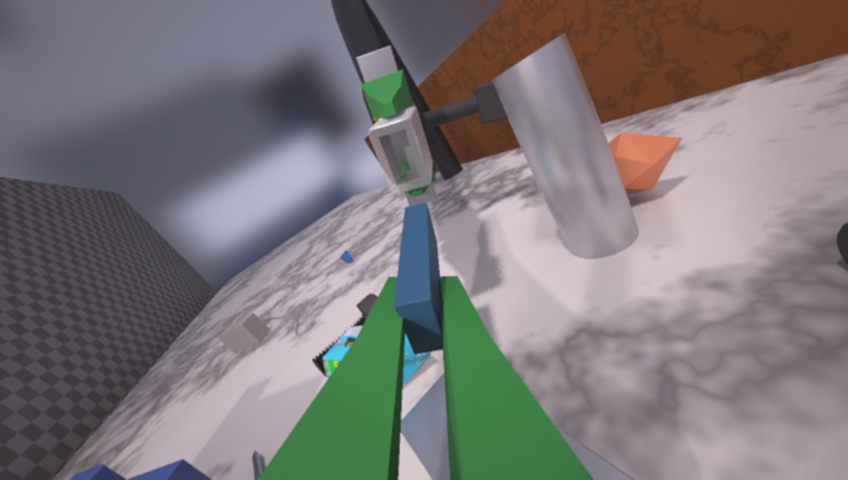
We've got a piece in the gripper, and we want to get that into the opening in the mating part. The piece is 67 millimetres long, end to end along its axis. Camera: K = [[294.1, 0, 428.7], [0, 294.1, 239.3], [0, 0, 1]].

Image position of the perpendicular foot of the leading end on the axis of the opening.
(397, 166)
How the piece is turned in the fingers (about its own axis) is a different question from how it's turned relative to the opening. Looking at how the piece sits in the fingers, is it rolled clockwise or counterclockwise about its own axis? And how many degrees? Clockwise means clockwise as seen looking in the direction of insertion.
Counterclockwise, 14 degrees
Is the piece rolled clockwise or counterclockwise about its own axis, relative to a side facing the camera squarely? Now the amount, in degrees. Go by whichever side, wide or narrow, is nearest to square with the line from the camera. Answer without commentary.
Counterclockwise, 14 degrees
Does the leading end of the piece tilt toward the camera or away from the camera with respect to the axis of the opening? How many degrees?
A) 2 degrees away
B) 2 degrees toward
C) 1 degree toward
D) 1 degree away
A
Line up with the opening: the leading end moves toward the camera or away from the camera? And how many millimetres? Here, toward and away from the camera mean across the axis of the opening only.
Toward, 26.2 mm
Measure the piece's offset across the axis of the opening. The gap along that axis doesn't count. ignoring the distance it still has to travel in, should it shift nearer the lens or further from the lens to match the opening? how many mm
nearer the lens, 26.2 mm
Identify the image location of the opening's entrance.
(400, 158)
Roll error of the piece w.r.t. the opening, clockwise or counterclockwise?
Clockwise
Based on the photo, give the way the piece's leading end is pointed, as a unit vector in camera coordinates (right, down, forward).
[-0.02, -0.52, 0.85]
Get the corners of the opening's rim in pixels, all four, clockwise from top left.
(378, 137), (404, 129), (420, 179), (396, 185)
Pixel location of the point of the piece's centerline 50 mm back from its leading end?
(421, 292)
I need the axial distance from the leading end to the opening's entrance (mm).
11.1 mm
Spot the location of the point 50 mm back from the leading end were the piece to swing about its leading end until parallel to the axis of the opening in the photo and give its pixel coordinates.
(413, 294)
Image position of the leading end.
(421, 224)
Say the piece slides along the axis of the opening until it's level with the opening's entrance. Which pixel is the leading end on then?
(422, 214)
